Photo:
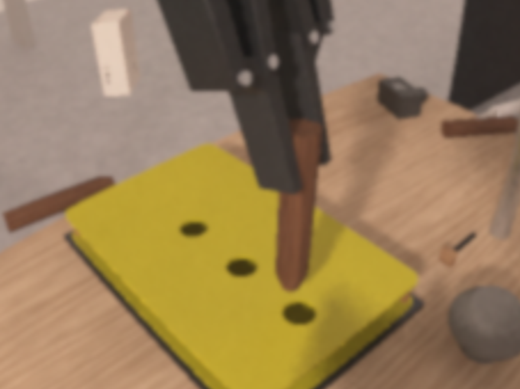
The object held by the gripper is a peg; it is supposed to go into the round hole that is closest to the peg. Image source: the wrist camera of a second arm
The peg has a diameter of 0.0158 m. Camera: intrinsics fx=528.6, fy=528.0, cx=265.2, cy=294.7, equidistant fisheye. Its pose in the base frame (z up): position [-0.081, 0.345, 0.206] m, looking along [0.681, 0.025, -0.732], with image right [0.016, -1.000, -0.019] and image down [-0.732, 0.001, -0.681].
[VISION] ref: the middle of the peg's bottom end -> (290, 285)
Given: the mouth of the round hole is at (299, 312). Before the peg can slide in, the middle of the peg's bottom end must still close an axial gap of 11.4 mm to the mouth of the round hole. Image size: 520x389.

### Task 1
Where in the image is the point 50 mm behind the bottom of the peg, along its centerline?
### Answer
(296, 199)
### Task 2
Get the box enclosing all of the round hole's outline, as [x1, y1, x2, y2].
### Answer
[282, 299, 316, 325]
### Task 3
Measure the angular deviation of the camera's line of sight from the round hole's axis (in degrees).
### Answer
41 degrees
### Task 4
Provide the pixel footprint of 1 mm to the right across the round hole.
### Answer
2.0
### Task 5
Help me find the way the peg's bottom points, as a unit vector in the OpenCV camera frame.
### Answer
[-0.02, 0.72, 0.70]
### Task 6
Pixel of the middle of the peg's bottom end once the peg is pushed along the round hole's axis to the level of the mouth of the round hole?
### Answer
(290, 301)
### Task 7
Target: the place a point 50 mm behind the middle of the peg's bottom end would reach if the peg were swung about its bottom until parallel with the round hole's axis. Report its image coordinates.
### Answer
(292, 202)
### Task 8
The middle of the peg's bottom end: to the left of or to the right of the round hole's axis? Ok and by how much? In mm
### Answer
Left, 5 mm
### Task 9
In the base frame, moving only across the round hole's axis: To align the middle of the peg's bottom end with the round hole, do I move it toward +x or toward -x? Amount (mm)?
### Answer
-x, 7 mm
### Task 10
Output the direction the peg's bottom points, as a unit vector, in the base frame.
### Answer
[-0.05, 0.04, -1.00]
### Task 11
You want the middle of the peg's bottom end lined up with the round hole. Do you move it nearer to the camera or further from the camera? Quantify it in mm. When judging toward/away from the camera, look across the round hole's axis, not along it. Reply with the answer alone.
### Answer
Nearer, 7 mm
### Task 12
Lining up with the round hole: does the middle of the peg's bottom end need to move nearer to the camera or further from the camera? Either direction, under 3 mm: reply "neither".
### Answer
Nearer
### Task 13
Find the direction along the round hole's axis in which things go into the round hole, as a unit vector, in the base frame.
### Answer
[0.00, 0.00, -1.00]
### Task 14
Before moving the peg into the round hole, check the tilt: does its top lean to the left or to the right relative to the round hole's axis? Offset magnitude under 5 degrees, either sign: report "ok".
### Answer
ok
